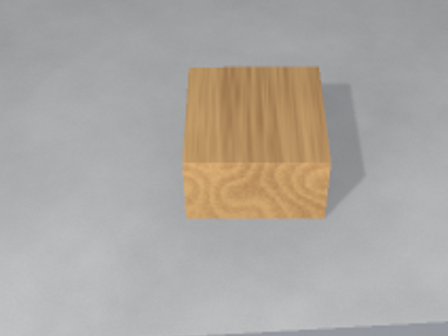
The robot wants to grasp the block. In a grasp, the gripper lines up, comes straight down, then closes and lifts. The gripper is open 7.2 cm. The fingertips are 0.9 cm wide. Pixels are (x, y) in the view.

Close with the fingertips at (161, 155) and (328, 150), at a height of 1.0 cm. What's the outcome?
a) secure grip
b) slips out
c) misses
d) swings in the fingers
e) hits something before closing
a
